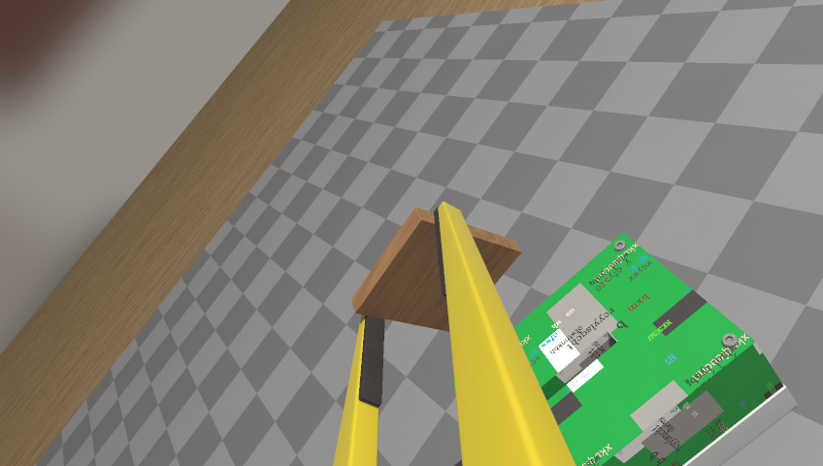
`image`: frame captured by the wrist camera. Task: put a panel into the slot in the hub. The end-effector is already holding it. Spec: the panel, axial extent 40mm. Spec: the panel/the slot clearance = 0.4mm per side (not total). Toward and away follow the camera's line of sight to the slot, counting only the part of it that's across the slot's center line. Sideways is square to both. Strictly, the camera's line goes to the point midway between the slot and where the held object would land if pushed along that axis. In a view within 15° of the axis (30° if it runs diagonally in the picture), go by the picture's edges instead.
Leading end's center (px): [483, 288]
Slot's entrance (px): [574, 367]
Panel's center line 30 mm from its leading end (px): [410, 269]
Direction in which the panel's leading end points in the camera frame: [0.81, 0.24, 0.54]
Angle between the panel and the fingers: 71.5°
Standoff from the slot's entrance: 72.8 mm
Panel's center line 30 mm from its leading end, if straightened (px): [429, 239]
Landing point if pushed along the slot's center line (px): [582, 376]
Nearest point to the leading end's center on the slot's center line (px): [476, 278]

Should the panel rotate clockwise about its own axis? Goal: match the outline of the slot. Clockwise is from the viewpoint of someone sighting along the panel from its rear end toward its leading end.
No

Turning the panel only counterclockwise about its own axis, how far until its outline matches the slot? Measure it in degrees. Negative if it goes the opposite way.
+8.1

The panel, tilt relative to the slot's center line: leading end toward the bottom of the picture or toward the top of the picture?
Up

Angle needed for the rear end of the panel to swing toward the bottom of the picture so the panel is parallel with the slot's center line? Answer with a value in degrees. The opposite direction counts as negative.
-20.4

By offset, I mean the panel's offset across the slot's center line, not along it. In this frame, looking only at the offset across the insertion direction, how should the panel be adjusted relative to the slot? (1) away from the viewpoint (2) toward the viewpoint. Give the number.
1

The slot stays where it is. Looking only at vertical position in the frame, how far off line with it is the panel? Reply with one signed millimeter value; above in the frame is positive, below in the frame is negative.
-0.7 mm

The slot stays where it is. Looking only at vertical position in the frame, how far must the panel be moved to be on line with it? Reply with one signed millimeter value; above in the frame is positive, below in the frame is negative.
+0.7 mm
